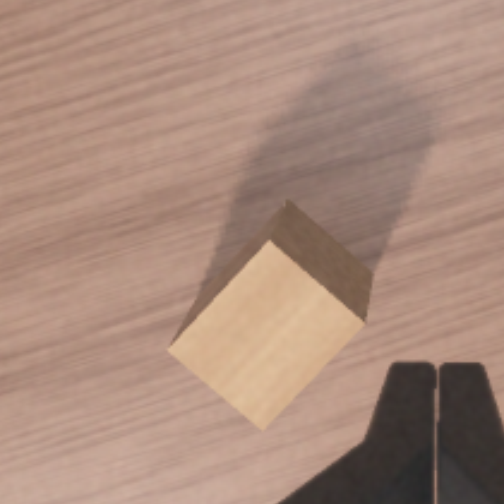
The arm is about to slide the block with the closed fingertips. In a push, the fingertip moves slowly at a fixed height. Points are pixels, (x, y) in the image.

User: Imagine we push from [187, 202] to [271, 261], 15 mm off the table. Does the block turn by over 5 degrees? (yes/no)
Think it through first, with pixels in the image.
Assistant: In the image, it goes mostly right.
The center of mass is at [276, 309].
The push's line passes above the center of mass.
Pushing right, above the center of mass, turns it clockwise.
Answer: yes
